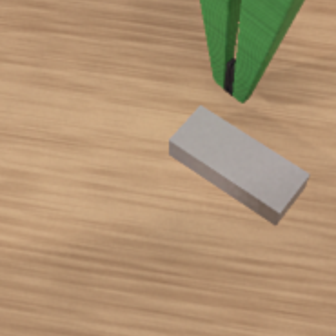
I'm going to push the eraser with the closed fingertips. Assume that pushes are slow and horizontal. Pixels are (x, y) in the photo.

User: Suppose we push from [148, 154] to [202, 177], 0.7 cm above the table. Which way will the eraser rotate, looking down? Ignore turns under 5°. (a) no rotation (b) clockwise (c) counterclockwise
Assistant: a
